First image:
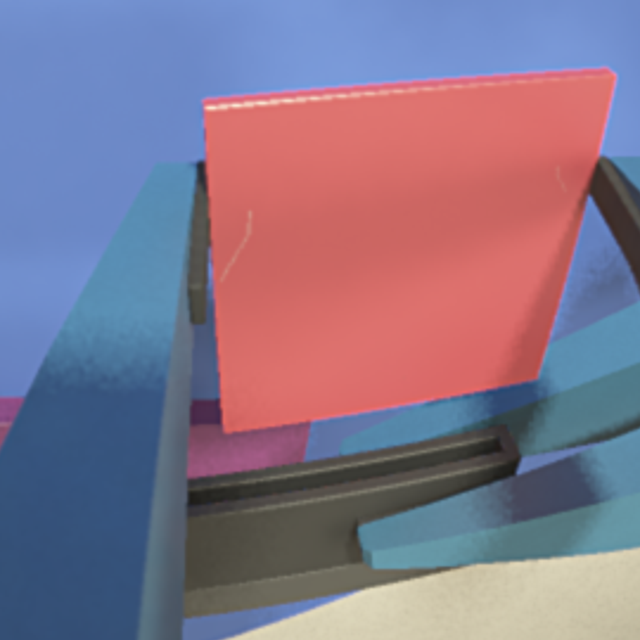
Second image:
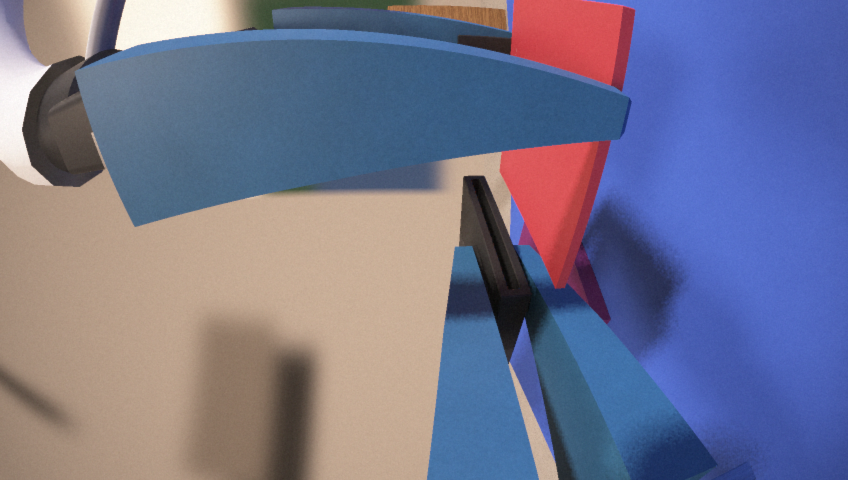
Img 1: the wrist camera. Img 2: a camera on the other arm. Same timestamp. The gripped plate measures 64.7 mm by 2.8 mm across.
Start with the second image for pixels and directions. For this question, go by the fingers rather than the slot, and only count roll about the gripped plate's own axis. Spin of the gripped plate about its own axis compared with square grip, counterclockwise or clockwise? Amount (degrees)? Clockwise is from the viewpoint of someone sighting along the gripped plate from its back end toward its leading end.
9° counterclockwise

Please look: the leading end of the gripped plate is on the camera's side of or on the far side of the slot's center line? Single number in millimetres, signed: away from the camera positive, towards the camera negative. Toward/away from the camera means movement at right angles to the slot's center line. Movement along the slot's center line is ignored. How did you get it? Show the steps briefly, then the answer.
The second image: leading end at x=526, y=217, slot at x=491, y=222
The first image: leading end at x=386, y=403, slot at x=346, y=473
Let g be the gap along the axis, d the offset away from the second image's camera, and s the offset to the right in the second image
s ≈ 11.9 mm
In the second image it looks 3.2 mm out along the axis: 0.81 g + 0.58 d - 0.03 s = 3.2
In the first image it looks 6.3 mm across the axis (right is positive): -1.0 d + 0.02 s = 6.3
Solving: g = 8.7 mm, d = -6.1 mm
So: -6.1
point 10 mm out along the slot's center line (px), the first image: x=350, y=442
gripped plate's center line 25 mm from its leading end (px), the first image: x=399, y=310
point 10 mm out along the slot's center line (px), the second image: x=494, y=199
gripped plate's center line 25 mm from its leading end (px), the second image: x=538, y=149
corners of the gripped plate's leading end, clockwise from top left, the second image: x=499, y=171, x=505, y=171, x=564, y=288, x=555, y=289
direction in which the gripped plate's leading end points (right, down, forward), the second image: [0.01, 0.76, 0.65]
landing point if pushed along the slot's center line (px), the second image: x=522, y=238
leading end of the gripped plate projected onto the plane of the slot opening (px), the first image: x=382, y=430
